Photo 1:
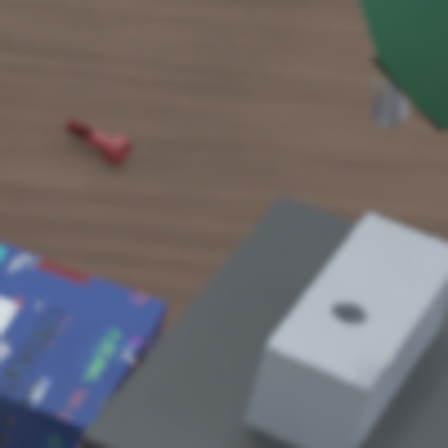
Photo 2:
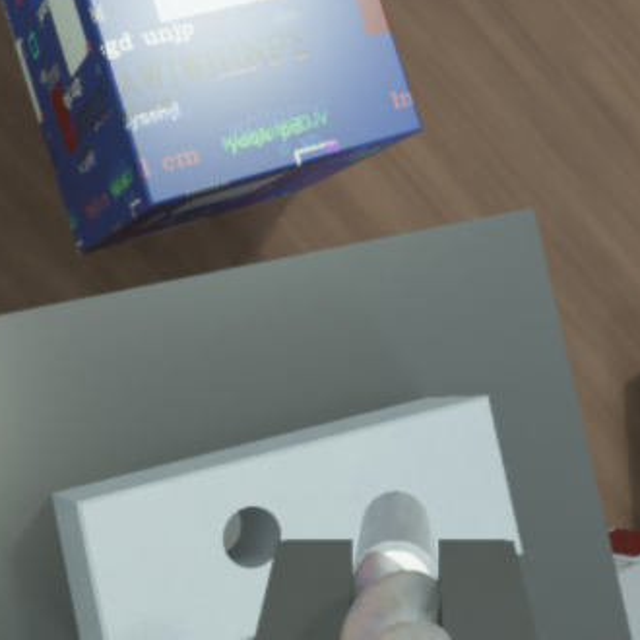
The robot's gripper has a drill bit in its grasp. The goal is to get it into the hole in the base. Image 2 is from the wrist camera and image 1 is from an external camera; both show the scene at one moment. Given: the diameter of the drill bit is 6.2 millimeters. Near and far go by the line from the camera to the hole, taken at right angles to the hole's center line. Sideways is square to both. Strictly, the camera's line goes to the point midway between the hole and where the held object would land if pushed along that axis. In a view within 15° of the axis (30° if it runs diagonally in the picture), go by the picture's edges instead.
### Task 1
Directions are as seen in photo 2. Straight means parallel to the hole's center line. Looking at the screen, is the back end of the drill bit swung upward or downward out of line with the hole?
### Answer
downward

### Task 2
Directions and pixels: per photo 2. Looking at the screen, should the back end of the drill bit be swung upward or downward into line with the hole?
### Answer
upward

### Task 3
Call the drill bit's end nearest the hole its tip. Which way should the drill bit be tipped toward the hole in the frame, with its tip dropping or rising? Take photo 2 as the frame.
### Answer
dropping

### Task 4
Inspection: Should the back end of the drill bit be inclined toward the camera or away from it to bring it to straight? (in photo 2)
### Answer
The back end should be inclined 20° away from the camera.

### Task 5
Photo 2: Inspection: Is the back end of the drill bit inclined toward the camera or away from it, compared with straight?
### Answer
The back end is inclined 20° toward the camera.

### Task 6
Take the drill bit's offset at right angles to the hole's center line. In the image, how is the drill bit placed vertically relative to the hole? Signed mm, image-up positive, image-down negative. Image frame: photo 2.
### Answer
+4.6 mm
